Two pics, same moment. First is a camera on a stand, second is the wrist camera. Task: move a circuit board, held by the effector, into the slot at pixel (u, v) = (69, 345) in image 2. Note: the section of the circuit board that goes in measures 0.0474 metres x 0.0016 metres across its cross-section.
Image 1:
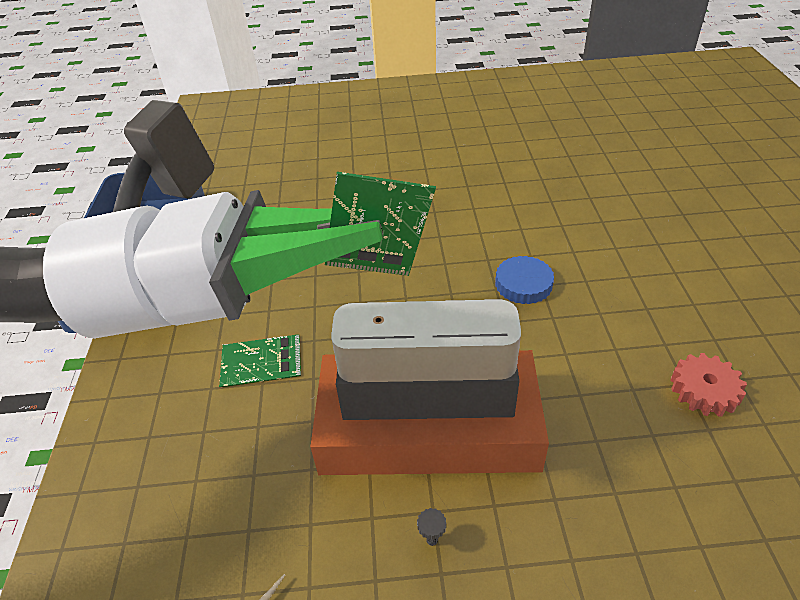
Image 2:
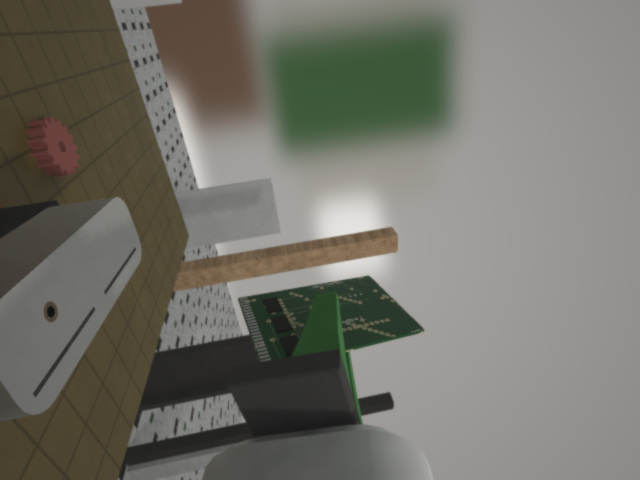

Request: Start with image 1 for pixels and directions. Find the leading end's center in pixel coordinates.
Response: (367, 269)

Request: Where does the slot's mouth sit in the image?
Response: (377, 337)

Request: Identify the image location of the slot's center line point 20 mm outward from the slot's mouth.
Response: (375, 316)

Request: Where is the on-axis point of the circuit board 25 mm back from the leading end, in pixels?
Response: (373, 240)

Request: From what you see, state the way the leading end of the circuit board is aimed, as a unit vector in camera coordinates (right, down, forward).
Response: [-0.18, 0.58, 0.80]

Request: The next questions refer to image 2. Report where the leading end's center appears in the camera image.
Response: (248, 330)

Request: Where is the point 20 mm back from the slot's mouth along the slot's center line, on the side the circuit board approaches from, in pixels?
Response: (123, 335)

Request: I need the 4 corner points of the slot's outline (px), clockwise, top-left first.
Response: (93, 306), (95, 309), (35, 397), (32, 393)

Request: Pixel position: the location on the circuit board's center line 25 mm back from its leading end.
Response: (306, 318)

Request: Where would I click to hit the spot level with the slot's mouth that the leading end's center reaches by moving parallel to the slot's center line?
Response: (77, 362)

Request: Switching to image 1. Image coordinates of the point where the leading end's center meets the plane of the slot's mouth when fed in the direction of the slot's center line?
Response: (376, 347)

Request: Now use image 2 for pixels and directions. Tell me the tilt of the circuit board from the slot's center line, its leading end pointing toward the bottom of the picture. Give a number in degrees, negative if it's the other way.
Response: 1

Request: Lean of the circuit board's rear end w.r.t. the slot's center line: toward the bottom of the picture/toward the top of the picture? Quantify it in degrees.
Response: 1° up

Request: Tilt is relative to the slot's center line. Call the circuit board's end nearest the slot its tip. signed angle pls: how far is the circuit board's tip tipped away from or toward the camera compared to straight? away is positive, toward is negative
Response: -16°

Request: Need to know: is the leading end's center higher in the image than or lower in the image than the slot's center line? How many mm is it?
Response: 7 mm lower

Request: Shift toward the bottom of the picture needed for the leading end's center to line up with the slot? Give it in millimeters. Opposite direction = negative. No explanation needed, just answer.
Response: -7

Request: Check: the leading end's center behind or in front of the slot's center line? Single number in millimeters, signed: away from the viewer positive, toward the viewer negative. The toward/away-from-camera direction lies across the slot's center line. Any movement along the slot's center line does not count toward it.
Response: 5

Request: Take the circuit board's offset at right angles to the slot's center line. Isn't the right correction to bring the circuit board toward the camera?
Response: Yes

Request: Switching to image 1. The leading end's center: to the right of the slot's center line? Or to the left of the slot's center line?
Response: Left

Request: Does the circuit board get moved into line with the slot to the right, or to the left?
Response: right
